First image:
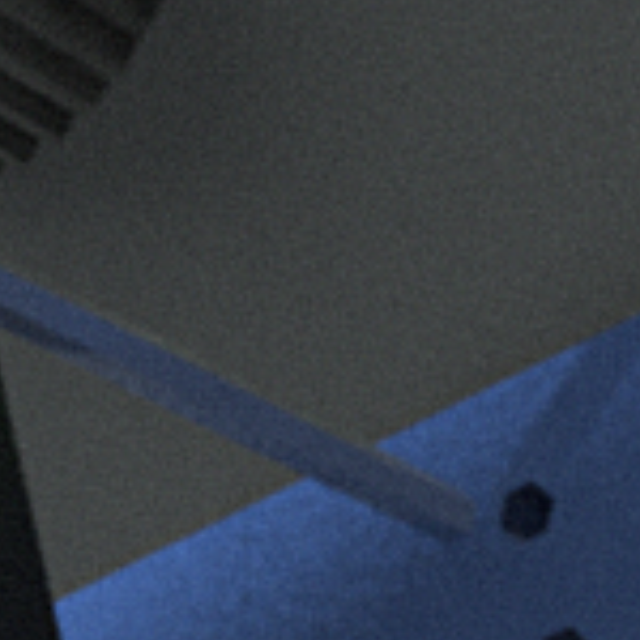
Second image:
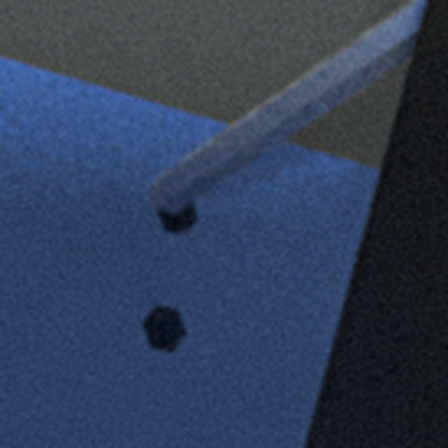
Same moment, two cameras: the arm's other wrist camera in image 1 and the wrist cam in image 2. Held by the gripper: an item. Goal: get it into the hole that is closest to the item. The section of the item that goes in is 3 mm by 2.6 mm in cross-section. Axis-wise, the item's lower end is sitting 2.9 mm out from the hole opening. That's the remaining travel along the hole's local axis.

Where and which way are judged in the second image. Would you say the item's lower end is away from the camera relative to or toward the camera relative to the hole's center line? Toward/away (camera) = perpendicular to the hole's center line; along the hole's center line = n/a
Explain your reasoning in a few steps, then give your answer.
The second image: leading end at x=166, y=194, hole at x=177, y=213
The first image: leading end at x=456, y=518, hole at x=526, y=512
Let g be the gap along the axis, d the offset away from the second image's camera, and s the offset downward in the second image
s ≈ -1.6 mm
In the second image it looks -0.1 mm out along the axis: 0.58 g + 0.82 d + 0.01 s = -0.1
In the first image it looks 2.1 mm across the axis (down is positive): -1.0 d + 0.01 s = 2.1
Solving: g = 2.8 mm, d = -2.1 mm
Answer: Toward

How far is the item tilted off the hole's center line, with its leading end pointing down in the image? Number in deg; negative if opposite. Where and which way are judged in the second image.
+1

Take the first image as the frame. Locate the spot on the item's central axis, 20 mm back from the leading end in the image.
x=214, y=398

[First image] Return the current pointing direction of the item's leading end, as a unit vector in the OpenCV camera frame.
[0.73, 0.43, 0.53]

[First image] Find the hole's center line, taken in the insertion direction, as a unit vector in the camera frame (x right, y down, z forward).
[0.71, 0.45, 0.54]

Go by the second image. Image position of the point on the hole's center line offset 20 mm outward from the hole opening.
x=332, y=117

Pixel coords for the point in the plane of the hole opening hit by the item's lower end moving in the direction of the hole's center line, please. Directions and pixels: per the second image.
x=145, y=207

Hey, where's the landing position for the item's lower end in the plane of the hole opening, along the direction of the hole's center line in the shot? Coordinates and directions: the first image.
x=487, y=534

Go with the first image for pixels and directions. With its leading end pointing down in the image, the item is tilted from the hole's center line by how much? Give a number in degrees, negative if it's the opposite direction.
-1

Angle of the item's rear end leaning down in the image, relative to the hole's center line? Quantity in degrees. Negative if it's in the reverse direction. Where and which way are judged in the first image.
+1

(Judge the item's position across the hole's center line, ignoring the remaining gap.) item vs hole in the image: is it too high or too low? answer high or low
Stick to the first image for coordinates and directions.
low
